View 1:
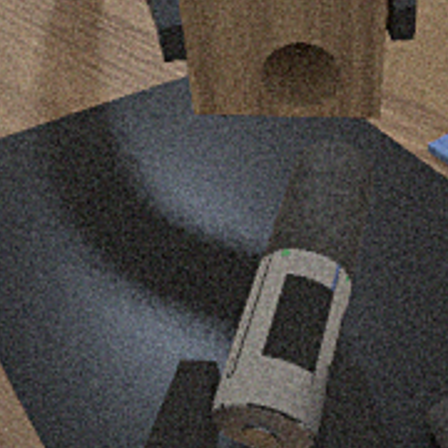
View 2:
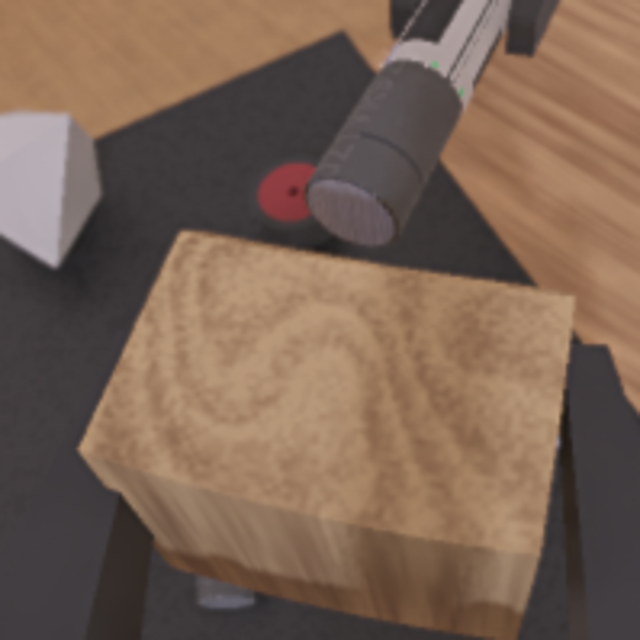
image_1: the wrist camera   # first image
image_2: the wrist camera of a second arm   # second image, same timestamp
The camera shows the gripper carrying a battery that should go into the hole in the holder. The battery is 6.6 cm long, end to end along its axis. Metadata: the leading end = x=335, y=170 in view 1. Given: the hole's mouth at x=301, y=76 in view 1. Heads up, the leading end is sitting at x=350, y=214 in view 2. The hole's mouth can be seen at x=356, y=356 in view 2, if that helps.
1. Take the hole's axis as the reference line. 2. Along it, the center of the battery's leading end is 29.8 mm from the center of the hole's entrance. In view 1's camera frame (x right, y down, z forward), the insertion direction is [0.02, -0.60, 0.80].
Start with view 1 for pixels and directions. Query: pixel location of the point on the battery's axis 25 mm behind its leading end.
x=311, y=254
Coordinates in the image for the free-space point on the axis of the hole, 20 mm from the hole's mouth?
x=296, y=127
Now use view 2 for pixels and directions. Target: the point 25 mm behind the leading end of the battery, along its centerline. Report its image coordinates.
x=405, y=118
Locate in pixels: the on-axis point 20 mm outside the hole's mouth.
x=387, y=252
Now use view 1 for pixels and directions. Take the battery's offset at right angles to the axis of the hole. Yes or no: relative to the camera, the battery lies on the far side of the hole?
Yes
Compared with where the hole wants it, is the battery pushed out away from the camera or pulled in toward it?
Pushed out
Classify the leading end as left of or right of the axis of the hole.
right
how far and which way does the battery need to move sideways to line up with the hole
9 mm left
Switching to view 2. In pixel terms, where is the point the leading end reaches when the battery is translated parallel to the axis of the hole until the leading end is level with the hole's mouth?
x=301, y=359
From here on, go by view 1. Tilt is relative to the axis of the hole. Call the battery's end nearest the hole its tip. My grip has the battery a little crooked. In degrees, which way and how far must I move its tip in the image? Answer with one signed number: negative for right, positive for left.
10°
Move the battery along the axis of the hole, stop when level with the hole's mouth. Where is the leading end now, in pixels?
x=336, y=89
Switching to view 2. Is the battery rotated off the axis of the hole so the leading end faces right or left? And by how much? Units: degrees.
10 deg left
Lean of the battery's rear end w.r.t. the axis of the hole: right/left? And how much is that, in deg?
10 deg right
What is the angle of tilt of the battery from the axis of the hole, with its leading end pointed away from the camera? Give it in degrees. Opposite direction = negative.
3
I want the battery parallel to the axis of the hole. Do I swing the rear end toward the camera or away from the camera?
away
